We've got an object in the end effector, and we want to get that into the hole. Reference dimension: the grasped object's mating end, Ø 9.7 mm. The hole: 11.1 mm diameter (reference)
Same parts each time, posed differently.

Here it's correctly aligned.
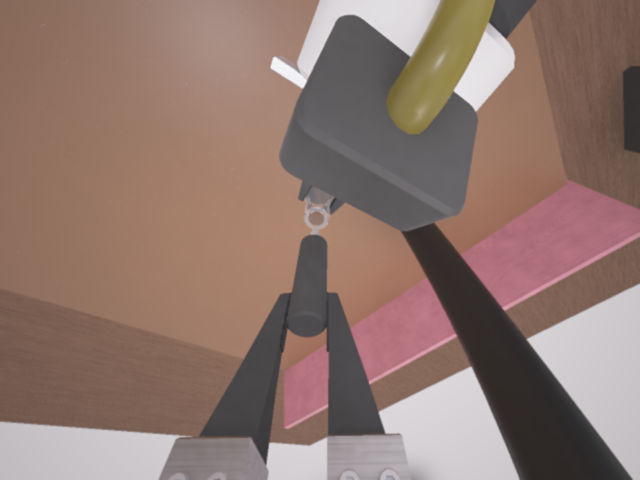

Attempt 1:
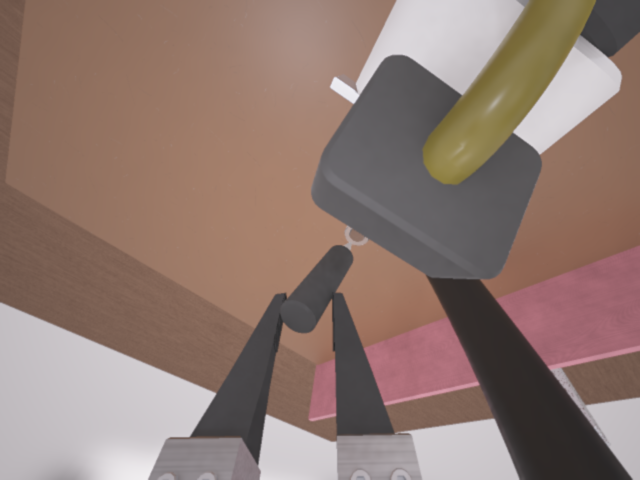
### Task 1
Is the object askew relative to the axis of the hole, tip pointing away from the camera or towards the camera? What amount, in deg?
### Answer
8° away
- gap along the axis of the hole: 10 mm

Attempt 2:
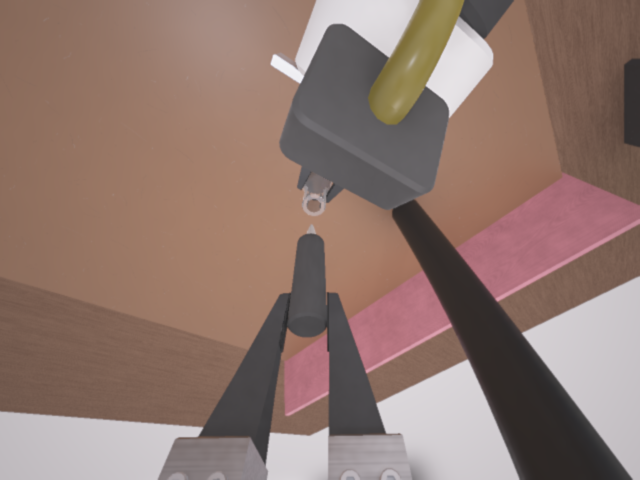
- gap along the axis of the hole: 29 mm

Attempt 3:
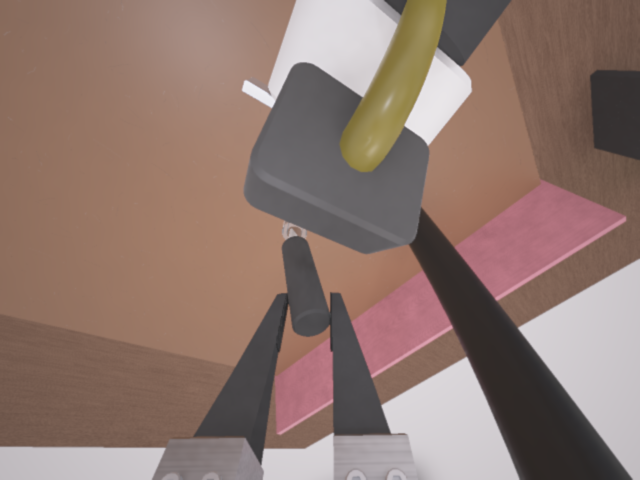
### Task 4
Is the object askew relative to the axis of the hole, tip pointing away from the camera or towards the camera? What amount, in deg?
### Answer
3° away
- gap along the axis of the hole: 11 mm
